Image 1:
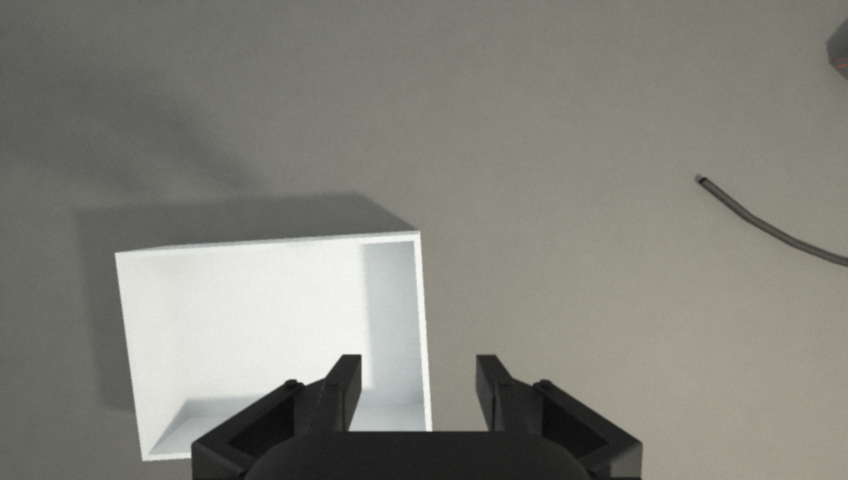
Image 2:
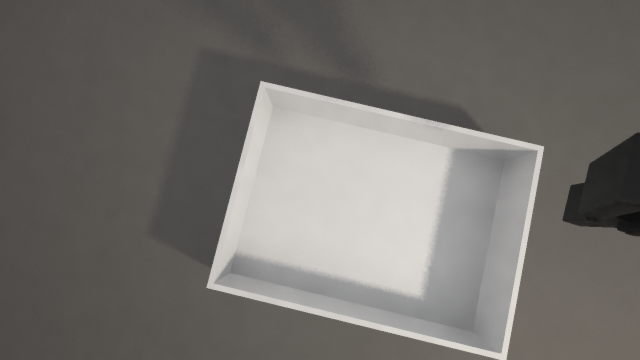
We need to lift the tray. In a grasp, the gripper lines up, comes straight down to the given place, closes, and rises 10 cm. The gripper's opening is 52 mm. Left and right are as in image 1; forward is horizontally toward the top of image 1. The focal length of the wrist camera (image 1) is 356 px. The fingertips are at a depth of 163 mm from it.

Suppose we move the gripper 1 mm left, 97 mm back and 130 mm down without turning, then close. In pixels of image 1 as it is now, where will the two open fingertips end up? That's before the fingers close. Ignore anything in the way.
(387, 414) and (449, 414)

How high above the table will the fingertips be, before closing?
13 mm

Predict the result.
A finger hits the tray on the way in.
